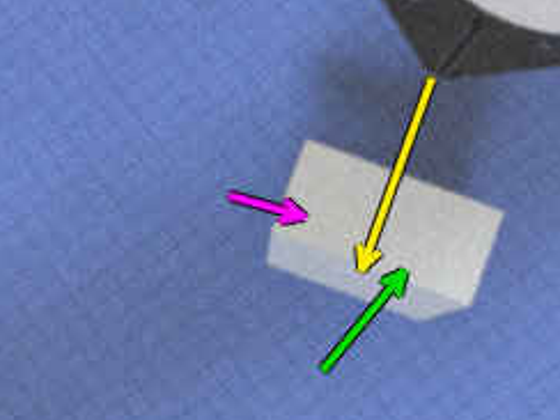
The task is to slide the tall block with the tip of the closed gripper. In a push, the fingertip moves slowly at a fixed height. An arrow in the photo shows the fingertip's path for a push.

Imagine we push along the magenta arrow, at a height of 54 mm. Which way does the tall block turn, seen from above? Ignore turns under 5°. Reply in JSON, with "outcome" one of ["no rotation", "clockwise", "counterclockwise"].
{"outcome": "no rotation"}

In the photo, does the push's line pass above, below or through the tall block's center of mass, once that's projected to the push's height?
Through it

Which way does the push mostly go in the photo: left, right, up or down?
right

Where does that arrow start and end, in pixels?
From (231, 196) to (302, 216)
